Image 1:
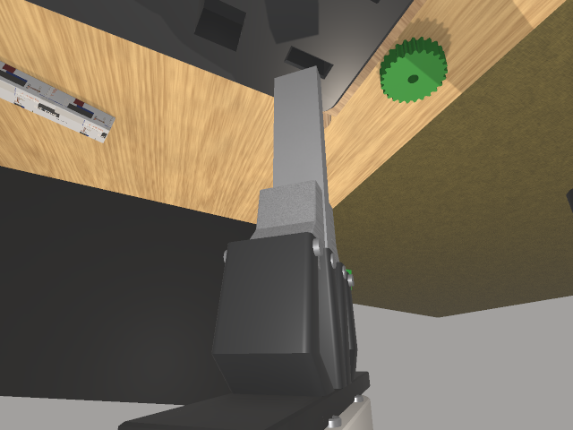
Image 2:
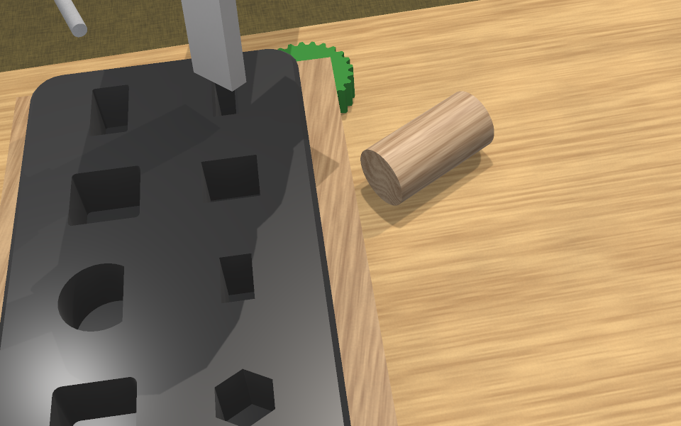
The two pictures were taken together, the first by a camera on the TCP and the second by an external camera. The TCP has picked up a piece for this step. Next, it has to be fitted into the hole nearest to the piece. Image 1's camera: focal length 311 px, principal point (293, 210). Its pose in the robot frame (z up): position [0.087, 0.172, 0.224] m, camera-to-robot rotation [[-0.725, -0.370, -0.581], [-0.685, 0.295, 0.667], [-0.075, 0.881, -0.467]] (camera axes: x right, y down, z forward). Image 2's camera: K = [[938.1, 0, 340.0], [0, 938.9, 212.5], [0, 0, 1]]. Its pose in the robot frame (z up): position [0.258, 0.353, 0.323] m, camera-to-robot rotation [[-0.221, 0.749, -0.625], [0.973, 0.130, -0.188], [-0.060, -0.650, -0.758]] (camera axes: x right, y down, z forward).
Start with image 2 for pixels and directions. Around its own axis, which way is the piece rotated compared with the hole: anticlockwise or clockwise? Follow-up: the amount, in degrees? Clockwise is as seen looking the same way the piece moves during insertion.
42.9° anticlockwise
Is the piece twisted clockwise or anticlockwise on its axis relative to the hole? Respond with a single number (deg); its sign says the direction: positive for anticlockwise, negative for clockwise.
42.9
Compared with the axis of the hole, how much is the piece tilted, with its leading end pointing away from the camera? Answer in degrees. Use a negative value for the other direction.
-6.3
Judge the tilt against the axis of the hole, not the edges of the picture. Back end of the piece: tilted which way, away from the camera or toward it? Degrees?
Away from the camera, 6.3°
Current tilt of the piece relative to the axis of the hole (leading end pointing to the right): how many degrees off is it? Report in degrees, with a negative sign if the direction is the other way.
-2.4
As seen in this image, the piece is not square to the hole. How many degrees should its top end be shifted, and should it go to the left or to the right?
2.4 degrees, to the left
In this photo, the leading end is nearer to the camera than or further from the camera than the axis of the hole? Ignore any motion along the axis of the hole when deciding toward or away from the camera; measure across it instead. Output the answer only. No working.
nearer
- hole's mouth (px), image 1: (308, 63)
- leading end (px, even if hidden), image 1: (297, 77)
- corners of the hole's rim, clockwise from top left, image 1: (292, 48), (330, 65), (323, 77), (286, 61)
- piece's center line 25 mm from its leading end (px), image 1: (298, 122)
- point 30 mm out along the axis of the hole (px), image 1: (304, 110)
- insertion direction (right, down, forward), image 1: [0.08, -0.88, 0.47]
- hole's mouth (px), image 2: (224, 94)
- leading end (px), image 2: (220, 78)
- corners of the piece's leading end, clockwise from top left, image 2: (196, 73), (208, 65), (244, 83), (232, 91)
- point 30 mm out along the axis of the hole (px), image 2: (211, 28)
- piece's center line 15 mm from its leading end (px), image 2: (214, 41)
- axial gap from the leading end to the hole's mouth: 12.0 mm
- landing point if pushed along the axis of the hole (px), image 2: (225, 103)
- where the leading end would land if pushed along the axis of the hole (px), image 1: (299, 59)
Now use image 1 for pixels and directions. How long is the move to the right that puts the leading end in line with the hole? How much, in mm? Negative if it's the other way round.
4.5
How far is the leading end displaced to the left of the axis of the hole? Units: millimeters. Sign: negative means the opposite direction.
4.5
